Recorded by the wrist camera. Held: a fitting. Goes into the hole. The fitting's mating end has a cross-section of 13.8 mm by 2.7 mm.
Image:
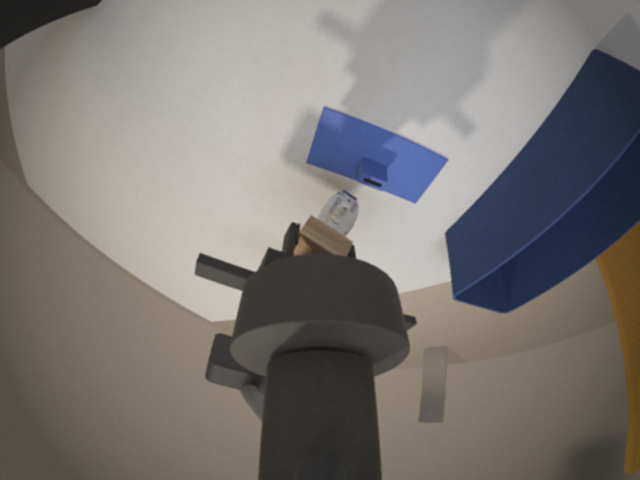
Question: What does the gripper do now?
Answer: Tilt the fitting's back end 13 degrees to the right and 4 degrees away from the viewer, pivoting on its tip. Turn it 6 degrees anticlockwise, as seen from its back end. Move the fitting 16 mm to the right and 12 mm toward the viewer. Then guide it straight in.

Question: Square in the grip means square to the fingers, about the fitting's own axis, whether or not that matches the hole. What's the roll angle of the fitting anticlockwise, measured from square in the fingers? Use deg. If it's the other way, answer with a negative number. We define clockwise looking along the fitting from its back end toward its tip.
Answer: +6
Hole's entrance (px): (372, 182)
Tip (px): (350, 195)
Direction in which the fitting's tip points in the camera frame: [0.40, -0.67, 0.62]
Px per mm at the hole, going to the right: 1.3
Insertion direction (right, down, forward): [0.19, -0.77, 0.61]
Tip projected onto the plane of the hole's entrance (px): (350, 191)
